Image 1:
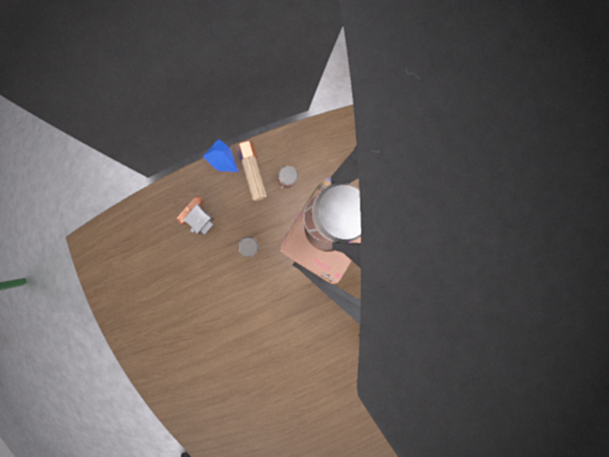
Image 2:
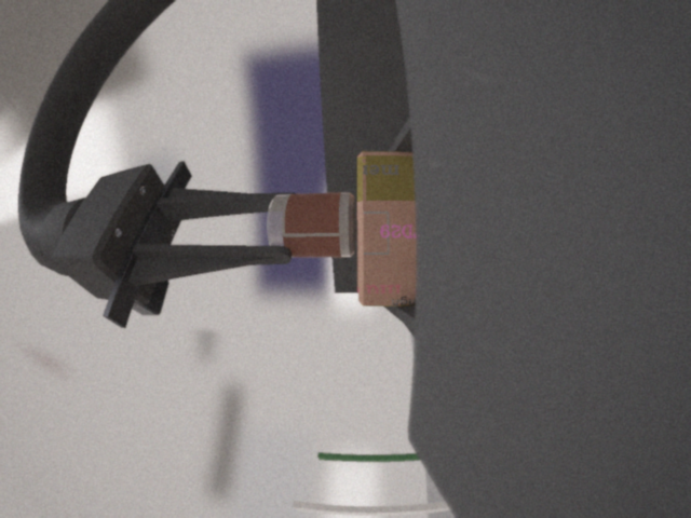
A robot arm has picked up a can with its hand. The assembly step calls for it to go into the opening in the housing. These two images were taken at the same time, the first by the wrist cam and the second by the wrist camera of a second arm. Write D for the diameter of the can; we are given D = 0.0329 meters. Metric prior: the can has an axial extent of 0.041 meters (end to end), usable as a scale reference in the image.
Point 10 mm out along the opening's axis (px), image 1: (332, 226)
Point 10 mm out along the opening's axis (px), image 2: (339, 232)
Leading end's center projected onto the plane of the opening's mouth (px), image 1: (325, 218)
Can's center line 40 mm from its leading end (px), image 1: (344, 212)
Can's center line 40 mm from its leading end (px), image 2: (278, 226)
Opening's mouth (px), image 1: (328, 227)
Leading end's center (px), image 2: (354, 224)
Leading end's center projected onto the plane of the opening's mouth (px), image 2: (359, 224)
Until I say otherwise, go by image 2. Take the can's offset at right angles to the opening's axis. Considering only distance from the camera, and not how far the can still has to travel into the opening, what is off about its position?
It is too far from the camera
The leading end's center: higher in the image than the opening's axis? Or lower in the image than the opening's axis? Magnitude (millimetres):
Higher, 3.9 mm
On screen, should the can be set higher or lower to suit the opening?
lower
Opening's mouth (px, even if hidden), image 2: (359, 232)
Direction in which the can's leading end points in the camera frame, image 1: [-0.15, 0.04, 0.99]
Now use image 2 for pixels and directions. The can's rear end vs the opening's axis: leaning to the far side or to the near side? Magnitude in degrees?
0.0 degrees
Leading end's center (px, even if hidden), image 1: (326, 217)
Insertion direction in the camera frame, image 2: [1.00, 0.00, -0.08]
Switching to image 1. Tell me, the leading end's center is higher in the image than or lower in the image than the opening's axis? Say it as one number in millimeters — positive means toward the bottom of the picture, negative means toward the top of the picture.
-6.6
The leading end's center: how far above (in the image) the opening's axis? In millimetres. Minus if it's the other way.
+6.6
